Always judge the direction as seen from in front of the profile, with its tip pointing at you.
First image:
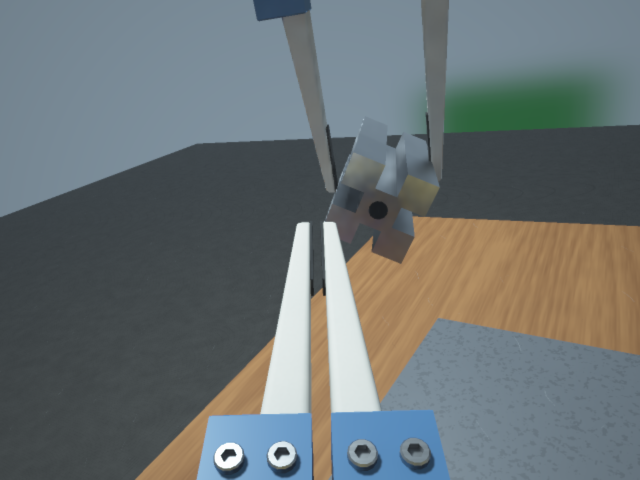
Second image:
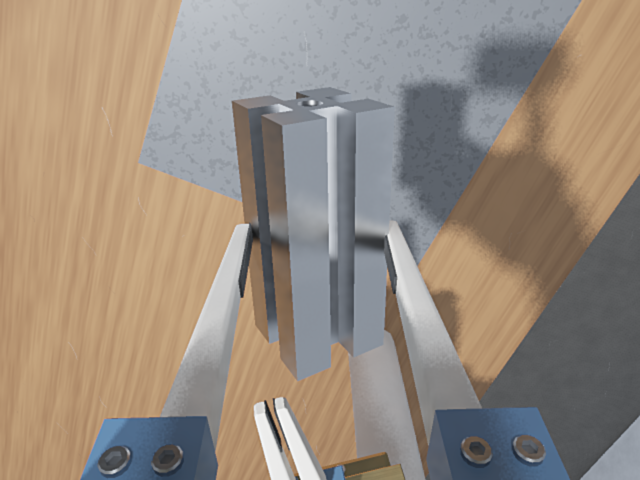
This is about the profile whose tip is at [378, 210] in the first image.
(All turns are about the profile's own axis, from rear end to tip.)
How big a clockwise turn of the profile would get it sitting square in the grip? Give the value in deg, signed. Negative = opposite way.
-29
